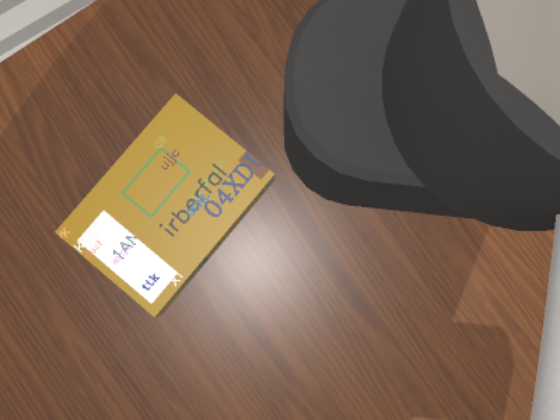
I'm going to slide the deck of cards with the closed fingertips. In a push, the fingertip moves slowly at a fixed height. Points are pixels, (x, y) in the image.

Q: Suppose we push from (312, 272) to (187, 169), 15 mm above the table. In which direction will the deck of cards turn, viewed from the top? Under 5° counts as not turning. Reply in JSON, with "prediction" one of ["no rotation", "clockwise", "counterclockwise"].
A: {"prediction": "counterclockwise"}
